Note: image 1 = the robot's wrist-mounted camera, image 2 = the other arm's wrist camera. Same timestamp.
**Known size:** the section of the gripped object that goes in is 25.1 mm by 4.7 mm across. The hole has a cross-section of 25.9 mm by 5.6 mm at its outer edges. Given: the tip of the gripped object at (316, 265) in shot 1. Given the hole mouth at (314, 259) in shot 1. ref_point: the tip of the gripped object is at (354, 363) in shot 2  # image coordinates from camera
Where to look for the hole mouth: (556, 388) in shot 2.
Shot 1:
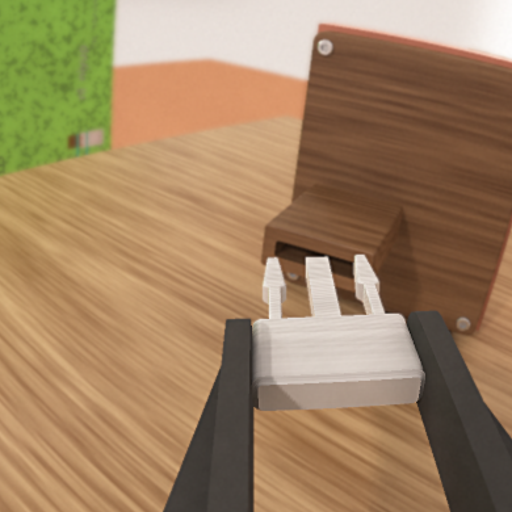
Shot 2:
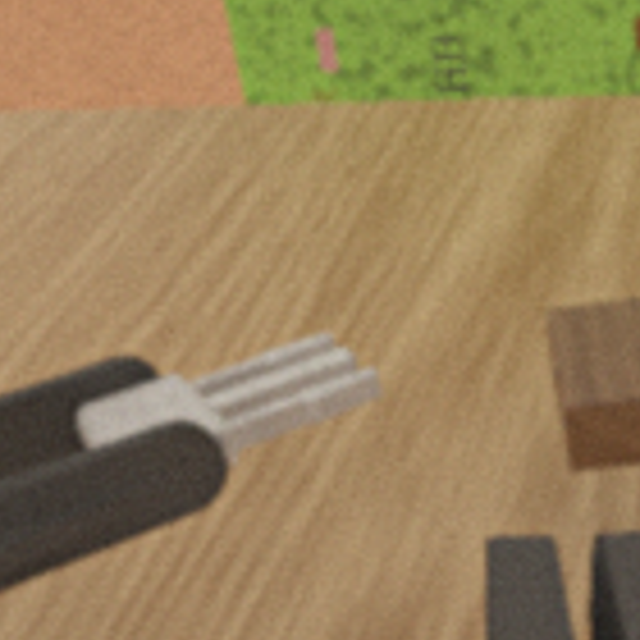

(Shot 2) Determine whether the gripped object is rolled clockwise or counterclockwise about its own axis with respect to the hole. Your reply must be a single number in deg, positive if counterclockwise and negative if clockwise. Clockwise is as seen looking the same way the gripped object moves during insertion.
8
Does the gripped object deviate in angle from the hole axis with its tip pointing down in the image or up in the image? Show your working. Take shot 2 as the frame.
Tip at (354, 363)
20 mm back along its center line: (244, 404)
If it were straight, that would be at (237, 378)
The difference has a component of 26.6 px down in the image
At about 5.99 px/mm, that's 26.6 / 5.99 = 4.4 mm
Its tail end leans asin(4.4 / 20) = 13° that way, so its tip points up in the image
Final answer: Up
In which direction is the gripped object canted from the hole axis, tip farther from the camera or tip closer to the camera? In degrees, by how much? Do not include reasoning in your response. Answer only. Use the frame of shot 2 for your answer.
Farther, 21°
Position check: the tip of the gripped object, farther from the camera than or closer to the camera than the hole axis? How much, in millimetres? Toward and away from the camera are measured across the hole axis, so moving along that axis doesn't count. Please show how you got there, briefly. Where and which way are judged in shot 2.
Shot 2: tip at (354, 363), hole at (556, 388)
Shot 1: tip at (316, 265), hole at (314, 259)
Let g be the gap along the axis, d the offset away from shot 2's camera, and s the offset downward in shot 2
s ≈ -8.7 mm
In shot 2 it looks 33.2 mm out along the axis: 1.0 g + 0.04 d = 33.2
In shot 1 it looks 0.8 mm out along the axis: 0.5 g + 0.74 d + 0.44 s = 0.8
Solving: g = 33.9 mm, d = -16.6 mm
Final answer: Closer, 16.6 mm
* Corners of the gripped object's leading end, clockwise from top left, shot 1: (267, 257), (365, 254), (364, 272), (267, 275)
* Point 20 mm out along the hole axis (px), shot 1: (290, 288)
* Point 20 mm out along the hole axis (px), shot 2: (445, 402)
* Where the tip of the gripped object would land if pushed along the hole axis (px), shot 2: (554, 337)
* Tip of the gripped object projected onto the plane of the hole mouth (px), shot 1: (354, 218)
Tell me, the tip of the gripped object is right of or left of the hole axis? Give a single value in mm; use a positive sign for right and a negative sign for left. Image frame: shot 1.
11.5
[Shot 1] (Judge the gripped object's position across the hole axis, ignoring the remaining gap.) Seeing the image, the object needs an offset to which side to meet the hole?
The left
